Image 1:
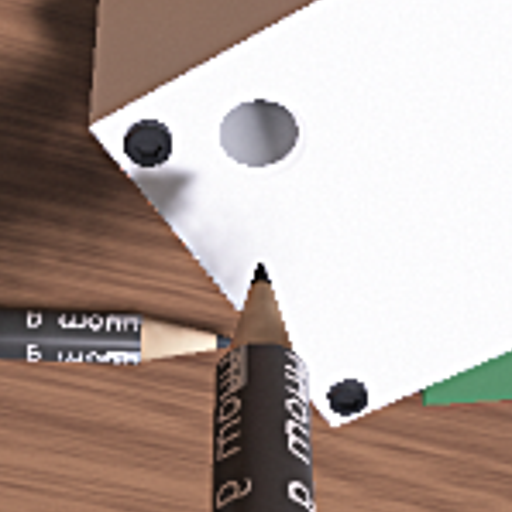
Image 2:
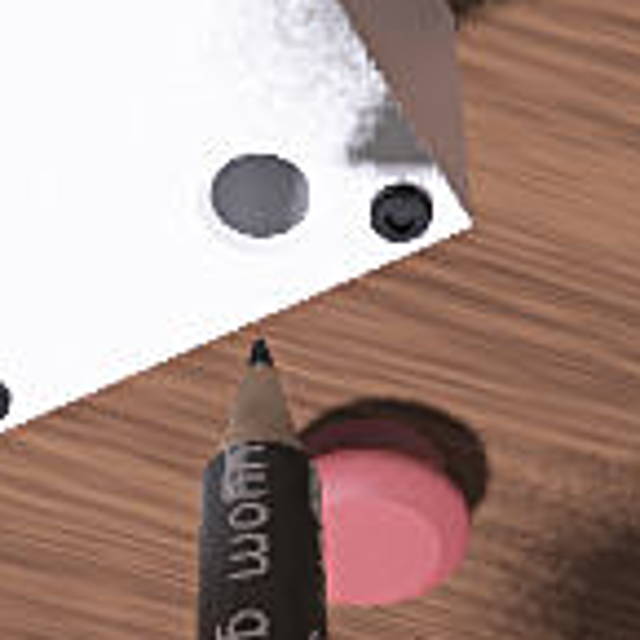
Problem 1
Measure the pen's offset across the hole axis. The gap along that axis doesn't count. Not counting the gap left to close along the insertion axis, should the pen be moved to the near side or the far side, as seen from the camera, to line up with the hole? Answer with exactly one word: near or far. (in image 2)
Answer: far

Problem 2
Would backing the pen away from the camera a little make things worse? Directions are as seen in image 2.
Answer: No

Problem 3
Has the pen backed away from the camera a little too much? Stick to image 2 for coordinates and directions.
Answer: No

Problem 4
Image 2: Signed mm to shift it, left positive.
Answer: 1.0 mm

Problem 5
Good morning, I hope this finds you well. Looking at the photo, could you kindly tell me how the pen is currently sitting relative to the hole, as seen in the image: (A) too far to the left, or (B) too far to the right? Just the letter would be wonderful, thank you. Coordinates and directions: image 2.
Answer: B

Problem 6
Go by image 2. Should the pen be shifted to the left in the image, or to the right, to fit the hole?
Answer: It should be shifted to the left.

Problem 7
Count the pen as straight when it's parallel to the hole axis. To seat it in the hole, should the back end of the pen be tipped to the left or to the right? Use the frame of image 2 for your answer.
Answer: left

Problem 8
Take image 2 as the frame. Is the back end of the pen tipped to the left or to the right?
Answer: right

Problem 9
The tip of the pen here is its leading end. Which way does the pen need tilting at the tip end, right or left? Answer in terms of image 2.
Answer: Right
